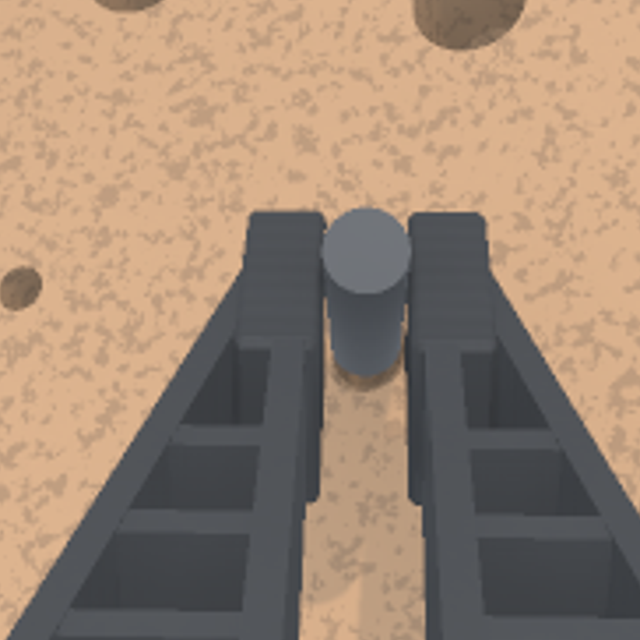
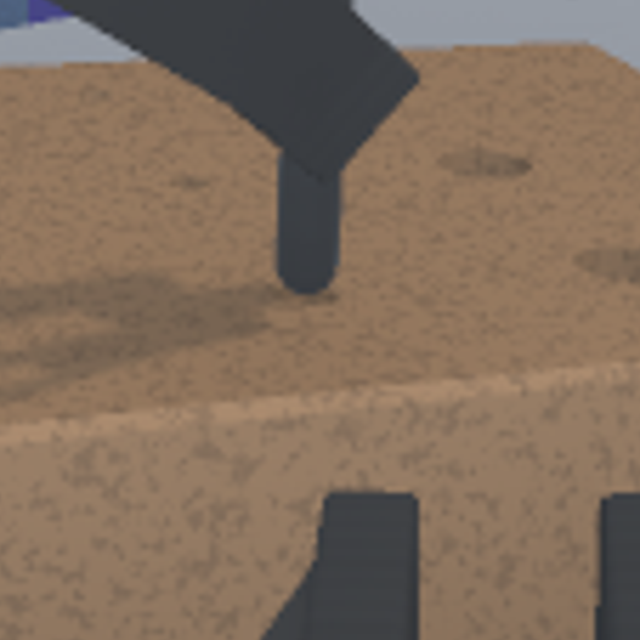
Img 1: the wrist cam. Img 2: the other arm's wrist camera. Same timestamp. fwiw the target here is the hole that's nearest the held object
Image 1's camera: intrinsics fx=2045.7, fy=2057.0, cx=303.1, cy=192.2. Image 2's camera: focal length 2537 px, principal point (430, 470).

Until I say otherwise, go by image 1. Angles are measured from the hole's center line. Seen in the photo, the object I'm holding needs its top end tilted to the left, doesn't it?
Yes

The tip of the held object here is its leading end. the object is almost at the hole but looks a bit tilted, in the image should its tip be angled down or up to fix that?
its tip should be angled down.

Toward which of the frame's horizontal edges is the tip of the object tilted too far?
Toward the top edge

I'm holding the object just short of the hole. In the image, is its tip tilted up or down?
Up
